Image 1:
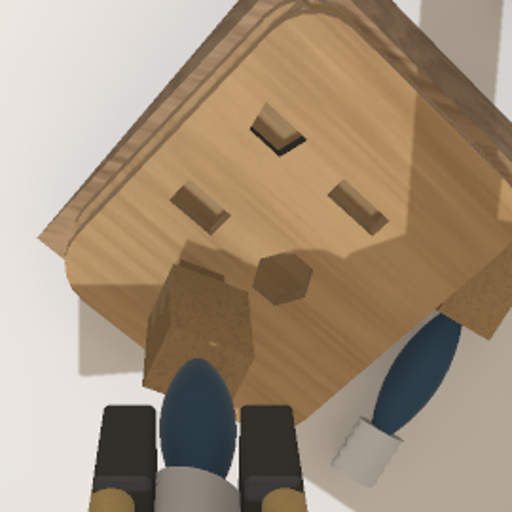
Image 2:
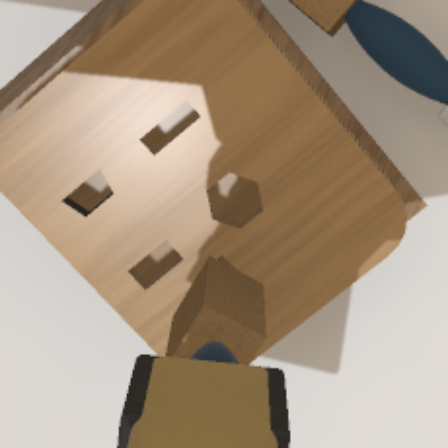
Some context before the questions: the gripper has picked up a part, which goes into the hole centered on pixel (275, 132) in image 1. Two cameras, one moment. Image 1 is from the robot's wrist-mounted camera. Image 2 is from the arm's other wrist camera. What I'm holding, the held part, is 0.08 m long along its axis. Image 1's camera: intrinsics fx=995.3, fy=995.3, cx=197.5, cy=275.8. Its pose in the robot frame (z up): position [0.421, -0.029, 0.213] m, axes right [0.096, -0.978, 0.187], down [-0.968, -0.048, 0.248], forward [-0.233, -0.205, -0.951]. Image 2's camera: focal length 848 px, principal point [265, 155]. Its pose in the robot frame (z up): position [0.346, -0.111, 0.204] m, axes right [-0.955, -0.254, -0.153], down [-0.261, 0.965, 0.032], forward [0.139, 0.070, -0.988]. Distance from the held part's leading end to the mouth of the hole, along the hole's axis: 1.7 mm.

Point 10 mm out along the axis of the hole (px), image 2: [81, 209]
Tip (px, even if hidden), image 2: [219, 277]
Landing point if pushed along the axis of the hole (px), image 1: [197, 272]
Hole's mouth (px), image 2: [90, 195]
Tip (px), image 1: [197, 276]
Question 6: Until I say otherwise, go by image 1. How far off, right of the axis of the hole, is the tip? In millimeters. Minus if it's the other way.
-18
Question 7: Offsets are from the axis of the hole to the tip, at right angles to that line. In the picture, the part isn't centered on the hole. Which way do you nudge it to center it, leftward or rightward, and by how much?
Rightward, 18 mm
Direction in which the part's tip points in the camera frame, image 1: [0.00, -0.45, 0.90]
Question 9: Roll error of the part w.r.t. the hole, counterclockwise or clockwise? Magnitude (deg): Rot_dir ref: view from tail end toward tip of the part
Counterclockwise, 20 degrees
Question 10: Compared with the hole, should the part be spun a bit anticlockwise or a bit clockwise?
clockwise
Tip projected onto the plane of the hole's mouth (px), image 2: [219, 274]
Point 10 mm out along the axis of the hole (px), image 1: [279, 149]
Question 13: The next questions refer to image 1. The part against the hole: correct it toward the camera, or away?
toward the camera
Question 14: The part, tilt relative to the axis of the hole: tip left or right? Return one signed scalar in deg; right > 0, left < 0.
0
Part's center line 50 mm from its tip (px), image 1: [198, 420]
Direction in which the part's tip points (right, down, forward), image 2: [-0.02, -0.24, 0.97]
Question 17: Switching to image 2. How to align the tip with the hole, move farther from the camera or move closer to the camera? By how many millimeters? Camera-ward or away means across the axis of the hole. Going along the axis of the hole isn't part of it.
Closer, 9 mm
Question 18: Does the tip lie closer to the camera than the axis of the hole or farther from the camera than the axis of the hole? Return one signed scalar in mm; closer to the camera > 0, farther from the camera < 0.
-9
